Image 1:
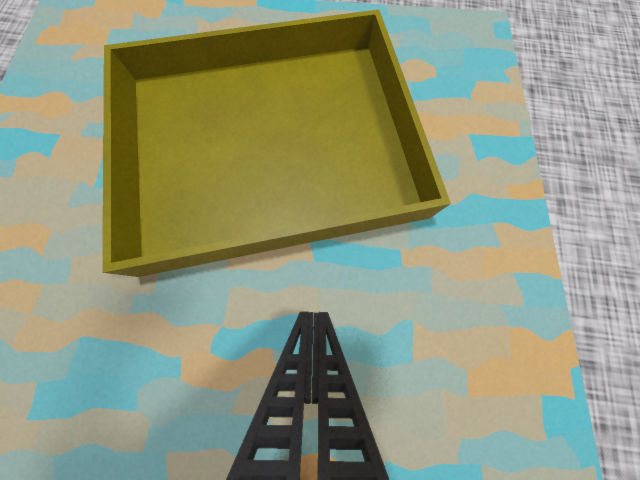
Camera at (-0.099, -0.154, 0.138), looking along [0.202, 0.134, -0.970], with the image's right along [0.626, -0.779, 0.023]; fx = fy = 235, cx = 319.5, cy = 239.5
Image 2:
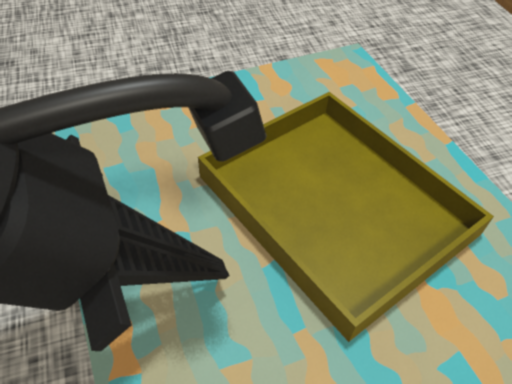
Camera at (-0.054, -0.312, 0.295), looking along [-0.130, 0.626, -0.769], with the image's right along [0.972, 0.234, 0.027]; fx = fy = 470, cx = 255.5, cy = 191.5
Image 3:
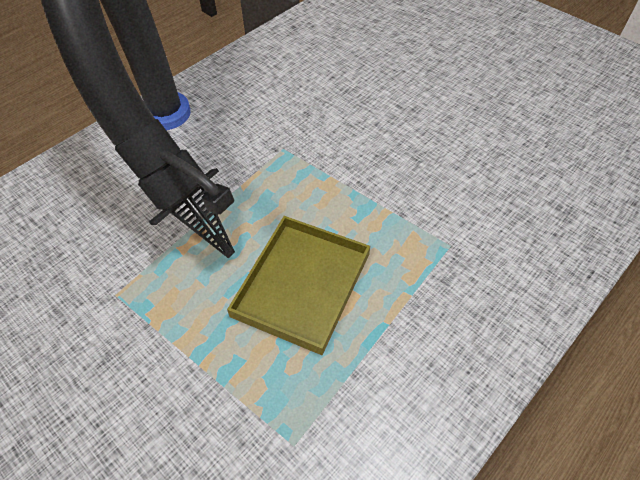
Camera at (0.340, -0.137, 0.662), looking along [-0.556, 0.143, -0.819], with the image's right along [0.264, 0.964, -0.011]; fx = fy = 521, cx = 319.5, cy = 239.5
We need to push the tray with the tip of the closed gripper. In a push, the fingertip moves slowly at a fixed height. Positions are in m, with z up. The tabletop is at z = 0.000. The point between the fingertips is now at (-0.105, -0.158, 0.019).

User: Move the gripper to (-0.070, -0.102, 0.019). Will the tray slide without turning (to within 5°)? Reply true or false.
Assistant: true
